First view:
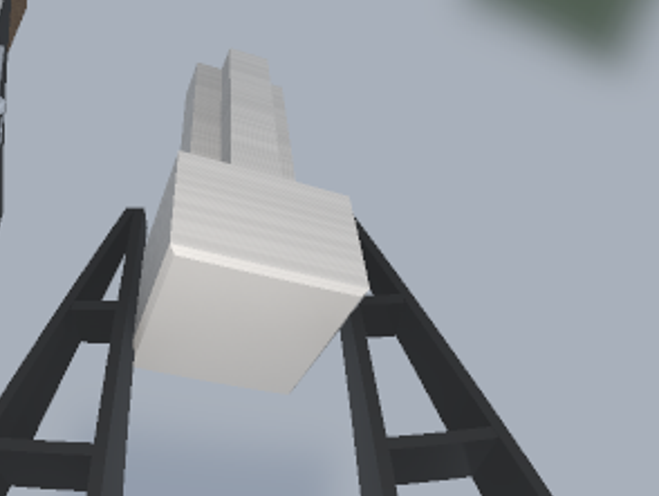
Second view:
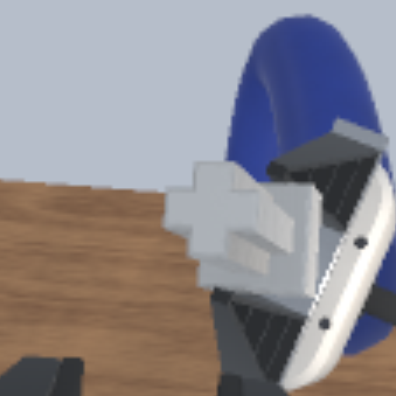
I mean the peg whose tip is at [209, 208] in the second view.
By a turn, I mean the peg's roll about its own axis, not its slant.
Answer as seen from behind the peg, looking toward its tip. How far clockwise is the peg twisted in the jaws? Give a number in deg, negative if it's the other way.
20.0
